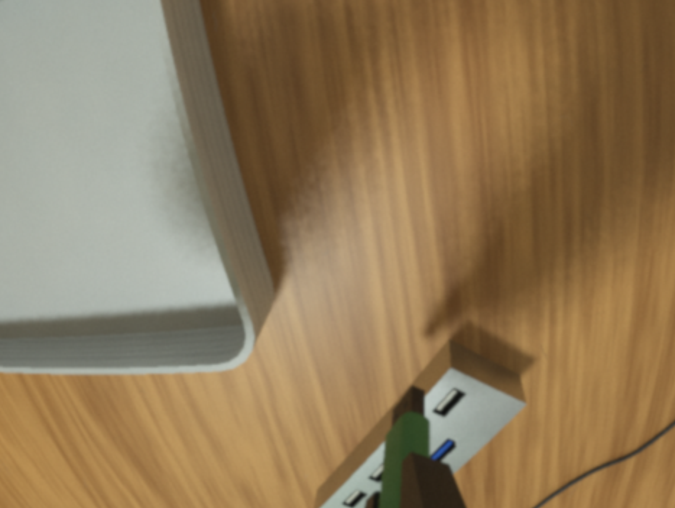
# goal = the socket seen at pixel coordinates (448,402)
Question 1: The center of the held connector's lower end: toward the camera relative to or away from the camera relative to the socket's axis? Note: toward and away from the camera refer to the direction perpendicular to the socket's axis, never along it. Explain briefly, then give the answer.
Leading end at (408, 400), socket at (448, 402)
Gap along the axis ≈ 8.7 mm
Pushed straight in, it lands at (409, 381)
Its miss has a component of 22.1 px toward the camera
Scale that way ≈ 2.36 px/mm
Offset = 22.1 / 2.36 = 9.4 mm
So: Toward

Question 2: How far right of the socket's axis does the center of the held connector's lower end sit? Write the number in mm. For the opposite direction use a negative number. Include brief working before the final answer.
Leading end at (408, 400), socket at (448, 402)
Gap along the axis ≈ 8.7 mm
Pushed straight in, it lands at (409, 381)
Its miss has a component of 39.4 px left
Scale that way ≈ 3.23 px/mm
Offset = 39.4 / 3.23 = 12.2 mm
So: -12.2

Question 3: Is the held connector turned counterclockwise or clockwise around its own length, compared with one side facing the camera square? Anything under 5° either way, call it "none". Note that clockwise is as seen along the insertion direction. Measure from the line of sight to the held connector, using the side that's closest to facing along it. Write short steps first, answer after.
Across its leading end, its midline runs from (401, 397) to (415, 403)
Square to the camera, that would run from (400, 399) to (416, 400)
So it's rolled about 28° clockwise
So: Clockwise
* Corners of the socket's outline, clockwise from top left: (453, 387), (467, 393), (444, 417), (431, 411)
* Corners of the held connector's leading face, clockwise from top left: (412, 384), (425, 390), (405, 415), (392, 409)
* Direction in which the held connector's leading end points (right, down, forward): [0.03, -0.36, 0.93]
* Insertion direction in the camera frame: [0.03, -0.36, 0.93]
